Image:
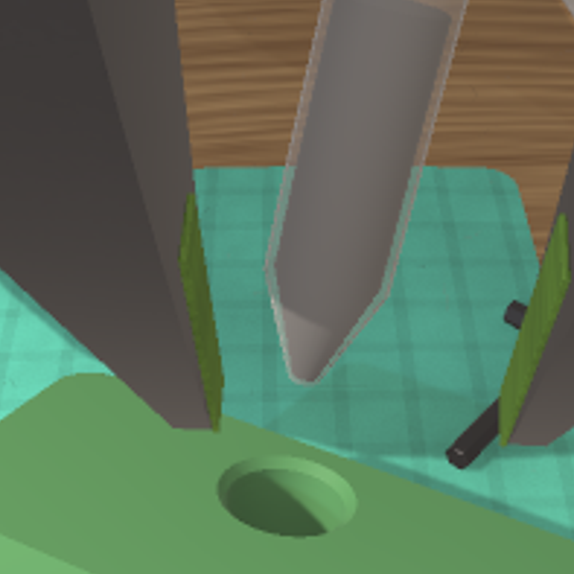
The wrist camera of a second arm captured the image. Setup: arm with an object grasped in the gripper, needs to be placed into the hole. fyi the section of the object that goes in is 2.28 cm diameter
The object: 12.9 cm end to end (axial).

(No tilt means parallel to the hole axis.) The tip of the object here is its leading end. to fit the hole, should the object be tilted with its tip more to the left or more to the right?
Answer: right
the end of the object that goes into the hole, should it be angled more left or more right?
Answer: right
